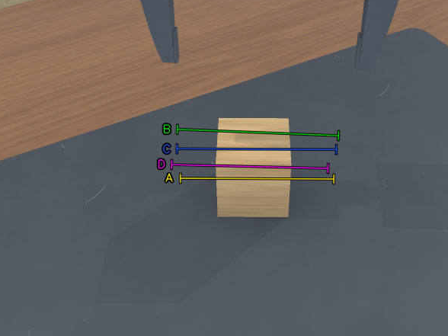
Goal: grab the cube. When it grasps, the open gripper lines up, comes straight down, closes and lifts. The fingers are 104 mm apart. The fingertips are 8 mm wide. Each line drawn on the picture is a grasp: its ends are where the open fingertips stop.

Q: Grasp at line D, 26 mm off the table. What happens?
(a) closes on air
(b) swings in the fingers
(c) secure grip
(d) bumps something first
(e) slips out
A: c
